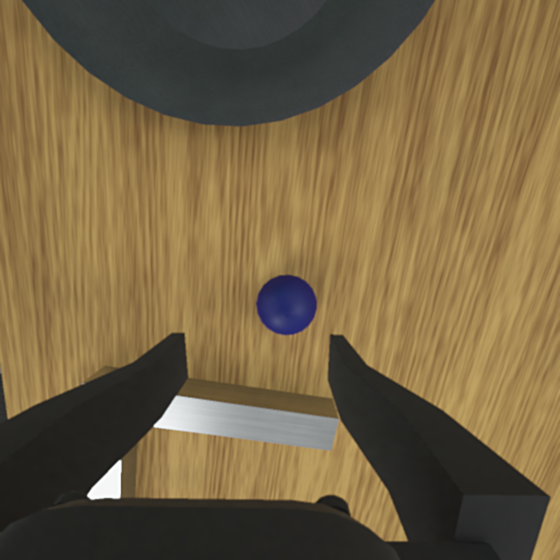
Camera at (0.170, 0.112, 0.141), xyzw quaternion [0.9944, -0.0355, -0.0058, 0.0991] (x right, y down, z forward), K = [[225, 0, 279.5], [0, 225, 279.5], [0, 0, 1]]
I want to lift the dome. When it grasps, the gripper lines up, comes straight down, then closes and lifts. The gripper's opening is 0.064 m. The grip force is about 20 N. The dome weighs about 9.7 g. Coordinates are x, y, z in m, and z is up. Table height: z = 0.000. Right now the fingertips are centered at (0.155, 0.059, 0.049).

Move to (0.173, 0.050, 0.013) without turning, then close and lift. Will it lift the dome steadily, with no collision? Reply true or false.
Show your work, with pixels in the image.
Open fingertips: (241, 336) and (346, 337)
Their height above the table: 0.013 m
Way in: clear.
The fingers overlap it by 0.006 m from their tips.
They meet a corner or a slope.
That's too steep for friction to hold.
Answer: false
